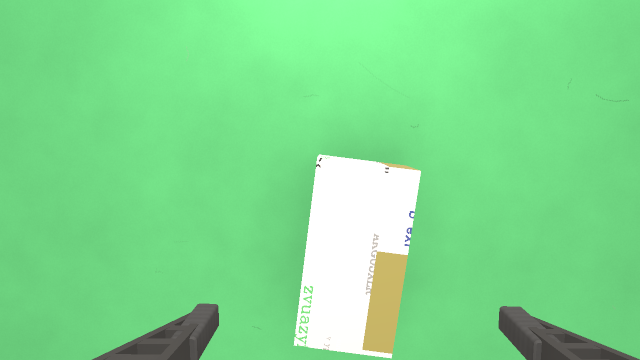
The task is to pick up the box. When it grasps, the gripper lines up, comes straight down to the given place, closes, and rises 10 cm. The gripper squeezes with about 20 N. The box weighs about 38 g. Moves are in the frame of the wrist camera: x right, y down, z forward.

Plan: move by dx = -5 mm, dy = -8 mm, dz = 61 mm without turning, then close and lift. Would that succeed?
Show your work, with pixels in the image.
Open fingertips: (241, 256) and (430, 257)
Their height above the table: 24 mm
Way in: clear.
The fingers overlap it by 10 mm from their tips.
Width at the pads: 49 mm
Once gripped, the pads press on it about 5° from head-on.
Weight: about 38 g
Center of mass: (353, 250), 2 mm horizontally from the middle of where it's gripped
The pads can hold that.
Answer: Yes

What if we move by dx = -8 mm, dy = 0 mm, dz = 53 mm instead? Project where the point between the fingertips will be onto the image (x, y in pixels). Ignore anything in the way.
(330, 276)

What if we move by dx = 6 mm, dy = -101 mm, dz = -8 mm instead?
(377, 10)
